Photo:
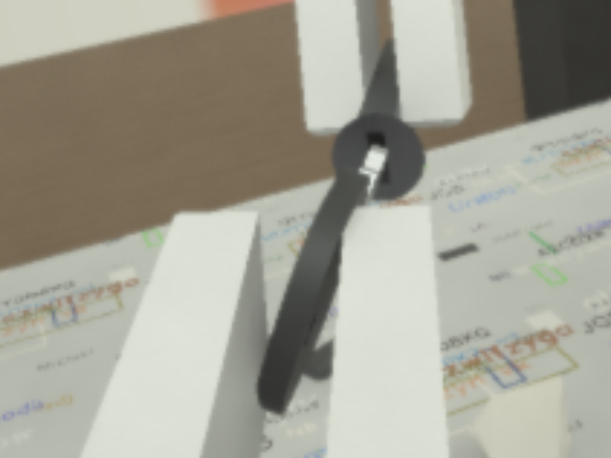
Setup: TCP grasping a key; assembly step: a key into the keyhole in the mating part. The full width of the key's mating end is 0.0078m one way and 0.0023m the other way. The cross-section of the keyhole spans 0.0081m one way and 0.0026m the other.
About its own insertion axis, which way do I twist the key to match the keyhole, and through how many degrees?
Counterclockwise, through 24 degrees.

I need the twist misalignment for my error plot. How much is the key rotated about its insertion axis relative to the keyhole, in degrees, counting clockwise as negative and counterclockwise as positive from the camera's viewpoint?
-24°

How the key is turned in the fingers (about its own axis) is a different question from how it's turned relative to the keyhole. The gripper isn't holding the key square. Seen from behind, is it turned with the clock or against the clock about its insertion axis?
It's turned with the clock.

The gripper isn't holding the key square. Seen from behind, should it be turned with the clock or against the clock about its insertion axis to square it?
It should be turned against the clock.

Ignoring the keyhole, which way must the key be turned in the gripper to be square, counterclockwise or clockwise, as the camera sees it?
It must be turned counterclockwise in the gripper.

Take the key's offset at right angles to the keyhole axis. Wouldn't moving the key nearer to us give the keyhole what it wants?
No

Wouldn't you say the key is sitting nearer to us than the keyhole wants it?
Yes

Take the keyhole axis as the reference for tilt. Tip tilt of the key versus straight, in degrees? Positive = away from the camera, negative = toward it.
-3°

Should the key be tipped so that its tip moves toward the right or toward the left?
Its tip should move toward the left.

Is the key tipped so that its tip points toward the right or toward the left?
Its tip points toward the right.
